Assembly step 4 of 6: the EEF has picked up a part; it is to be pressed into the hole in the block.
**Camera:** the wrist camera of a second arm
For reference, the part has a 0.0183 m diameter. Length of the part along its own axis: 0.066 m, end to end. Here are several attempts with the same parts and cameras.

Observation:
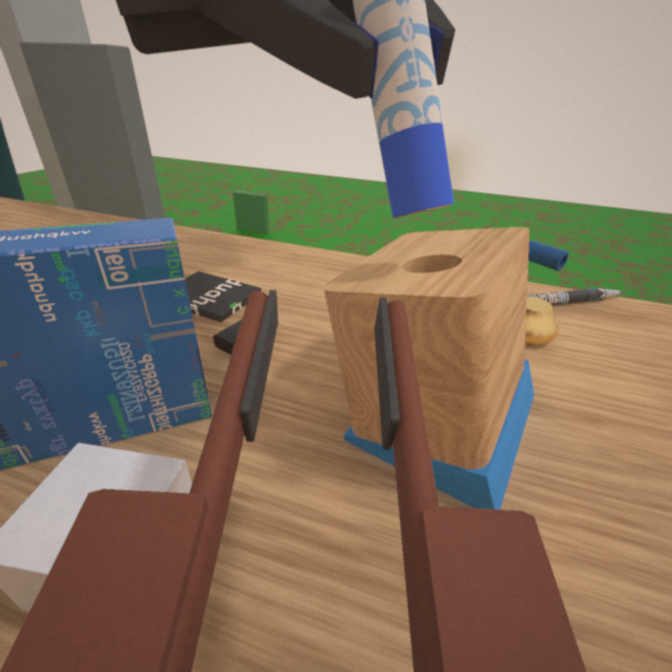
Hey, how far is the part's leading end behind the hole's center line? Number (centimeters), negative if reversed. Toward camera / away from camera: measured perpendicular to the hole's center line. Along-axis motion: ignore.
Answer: -0.16
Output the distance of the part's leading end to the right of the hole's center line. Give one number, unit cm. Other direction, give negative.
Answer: -0.14
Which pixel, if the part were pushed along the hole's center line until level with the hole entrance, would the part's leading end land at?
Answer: [427, 265]

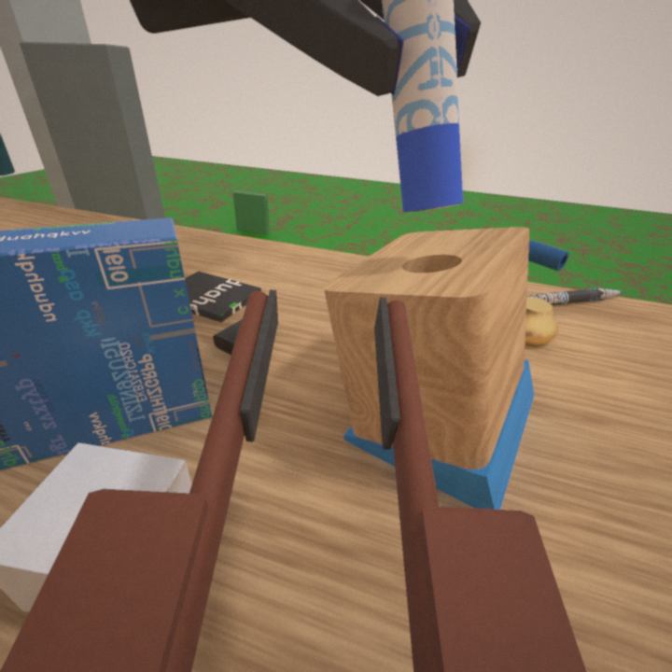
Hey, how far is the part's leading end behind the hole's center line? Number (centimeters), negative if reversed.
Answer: 0.38
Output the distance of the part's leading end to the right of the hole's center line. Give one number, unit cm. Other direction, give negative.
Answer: 0.16
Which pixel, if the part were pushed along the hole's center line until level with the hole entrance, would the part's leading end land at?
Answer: [436, 259]

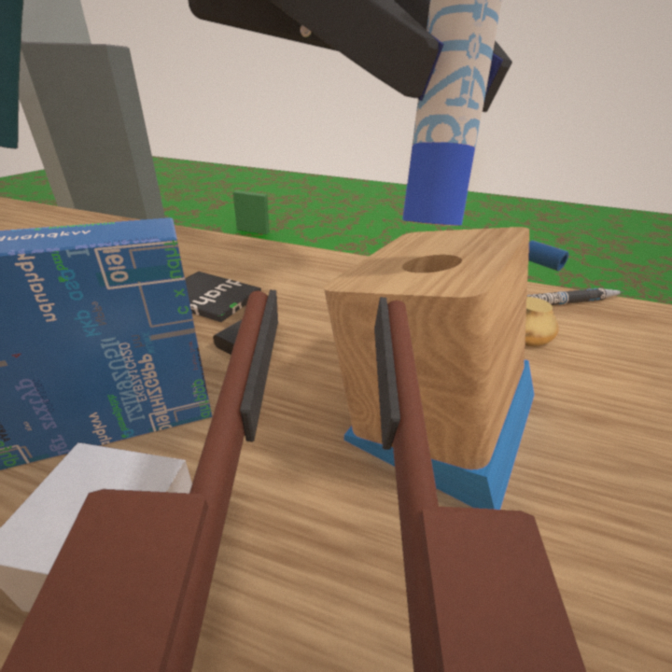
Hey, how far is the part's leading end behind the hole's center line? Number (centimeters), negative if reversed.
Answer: 0.25
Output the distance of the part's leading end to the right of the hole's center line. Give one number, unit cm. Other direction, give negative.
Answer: 0.09
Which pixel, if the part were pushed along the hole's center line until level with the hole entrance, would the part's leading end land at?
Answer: [434, 260]

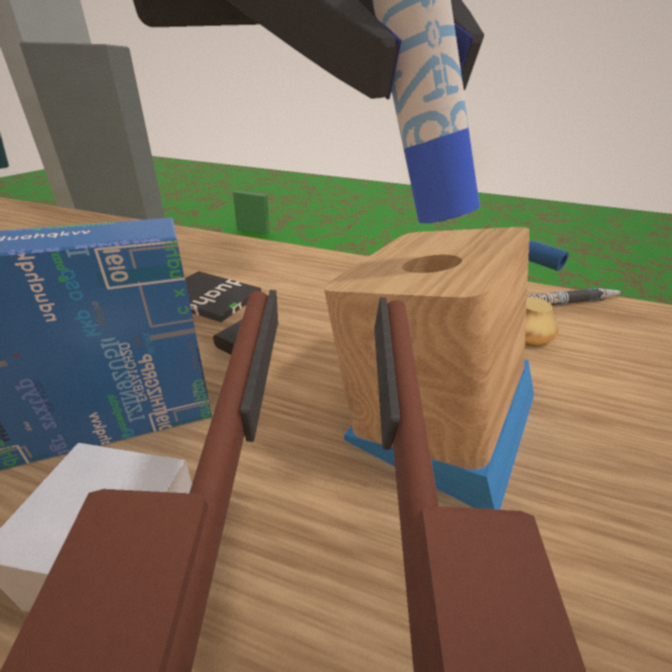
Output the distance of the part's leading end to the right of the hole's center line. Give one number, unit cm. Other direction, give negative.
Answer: 0.61
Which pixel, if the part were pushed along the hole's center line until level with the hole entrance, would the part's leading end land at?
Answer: [450, 260]

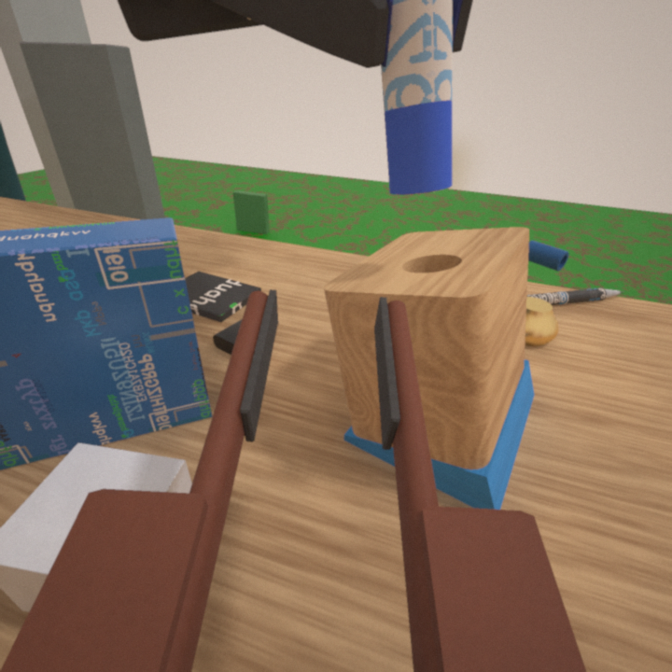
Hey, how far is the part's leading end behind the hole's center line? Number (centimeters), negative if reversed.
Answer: 0.05
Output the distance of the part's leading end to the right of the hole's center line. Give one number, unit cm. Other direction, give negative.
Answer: -0.16
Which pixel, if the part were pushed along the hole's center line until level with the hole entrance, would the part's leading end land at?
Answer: [426, 263]

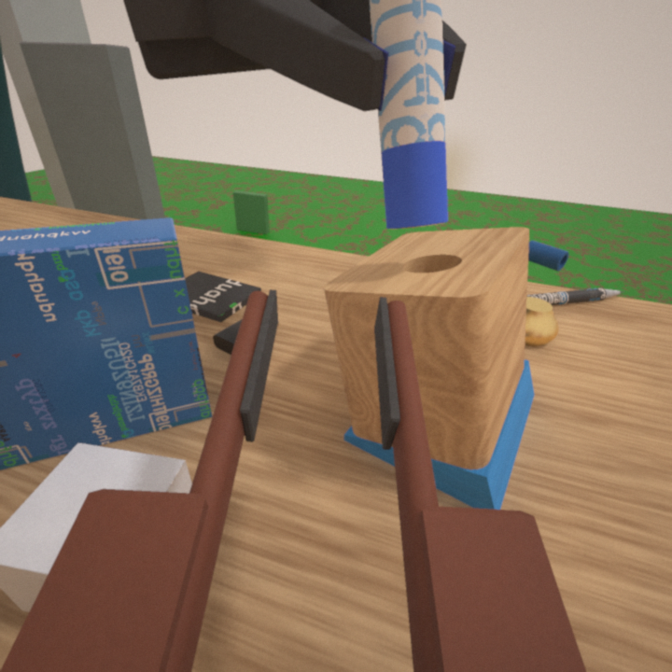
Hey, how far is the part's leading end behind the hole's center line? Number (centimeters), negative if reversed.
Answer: -0.24
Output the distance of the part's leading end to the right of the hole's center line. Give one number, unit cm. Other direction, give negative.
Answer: -0.35
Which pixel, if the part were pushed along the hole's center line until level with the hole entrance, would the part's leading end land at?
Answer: [420, 266]

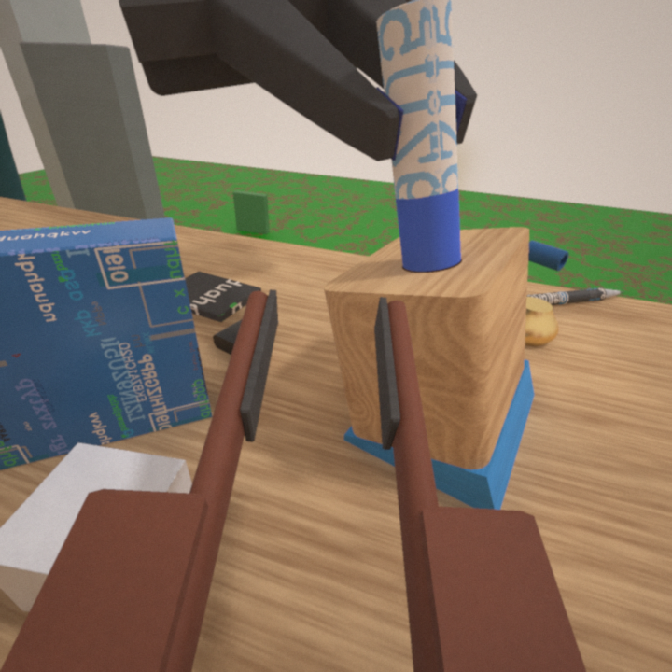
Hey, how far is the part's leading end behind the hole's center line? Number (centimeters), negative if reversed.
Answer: 0.00
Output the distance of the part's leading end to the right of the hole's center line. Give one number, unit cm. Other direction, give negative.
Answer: 0.00
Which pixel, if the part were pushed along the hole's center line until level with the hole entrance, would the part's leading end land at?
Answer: [431, 263]

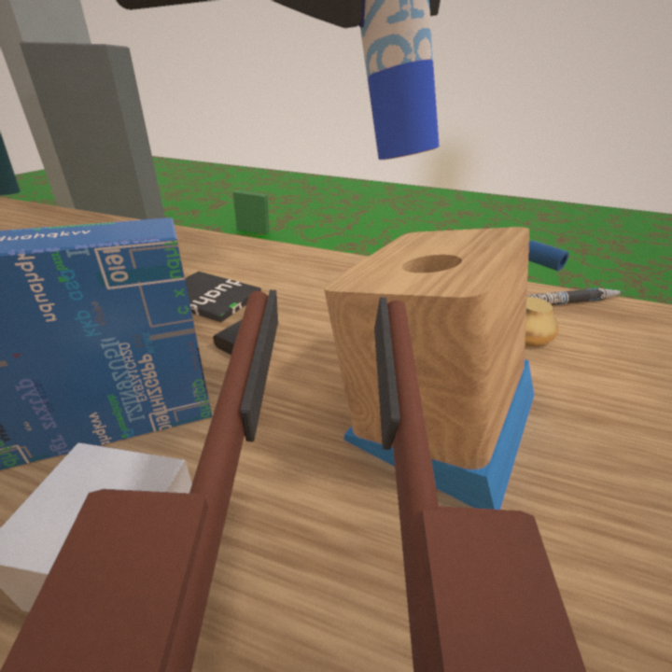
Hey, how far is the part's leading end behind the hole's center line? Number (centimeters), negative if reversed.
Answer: 0.64
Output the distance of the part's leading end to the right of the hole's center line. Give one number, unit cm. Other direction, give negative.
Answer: -0.43
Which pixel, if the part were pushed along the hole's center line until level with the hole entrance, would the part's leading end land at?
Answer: [417, 259]
